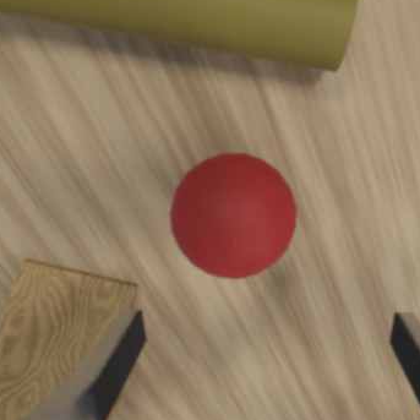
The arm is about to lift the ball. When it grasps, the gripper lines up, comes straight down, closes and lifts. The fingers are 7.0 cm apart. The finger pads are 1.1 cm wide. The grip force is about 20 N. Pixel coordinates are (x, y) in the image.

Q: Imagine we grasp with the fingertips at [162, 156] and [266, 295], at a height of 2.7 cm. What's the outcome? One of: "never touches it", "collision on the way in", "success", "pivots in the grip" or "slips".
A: success
